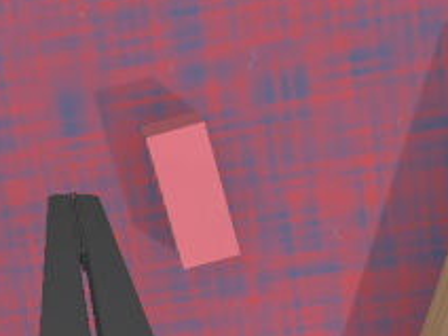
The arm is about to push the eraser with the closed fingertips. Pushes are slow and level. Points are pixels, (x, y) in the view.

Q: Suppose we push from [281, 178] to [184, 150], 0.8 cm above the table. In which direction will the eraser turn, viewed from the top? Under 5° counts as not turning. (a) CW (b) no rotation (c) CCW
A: c
